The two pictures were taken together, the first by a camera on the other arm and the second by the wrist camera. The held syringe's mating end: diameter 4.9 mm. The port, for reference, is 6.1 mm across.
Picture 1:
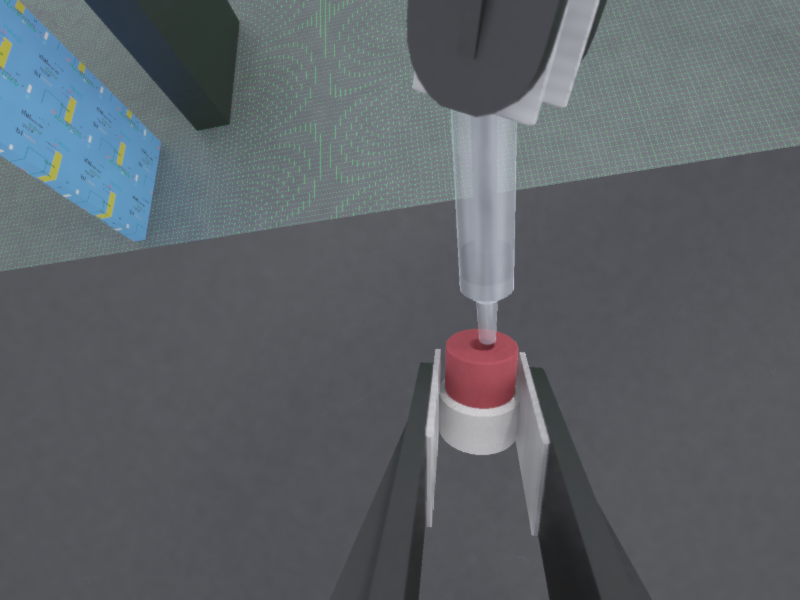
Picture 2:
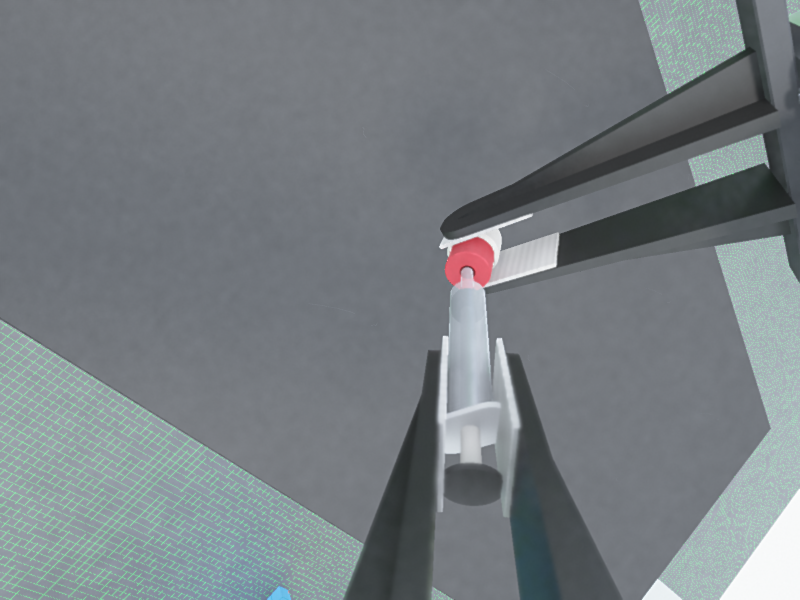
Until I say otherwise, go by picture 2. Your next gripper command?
Swing the held syringe's back end 9° to the left and 2° away from the viewer, pivoting on its leading end. Shift the held syringe 1.4 mm away from the viewer. Then push it straight in.
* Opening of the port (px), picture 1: (481,344)
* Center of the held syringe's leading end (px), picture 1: (487,339)
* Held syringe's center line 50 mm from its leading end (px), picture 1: (483,121)
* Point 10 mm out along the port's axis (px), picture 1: (483,307)
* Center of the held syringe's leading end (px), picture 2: (466,271)
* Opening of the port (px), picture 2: (467,272)
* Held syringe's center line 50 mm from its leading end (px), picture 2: (469,368)
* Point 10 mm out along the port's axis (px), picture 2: (463,287)
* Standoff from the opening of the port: 1.8 mm
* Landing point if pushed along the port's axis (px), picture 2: (467,269)
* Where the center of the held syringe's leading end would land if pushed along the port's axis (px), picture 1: (487,346)
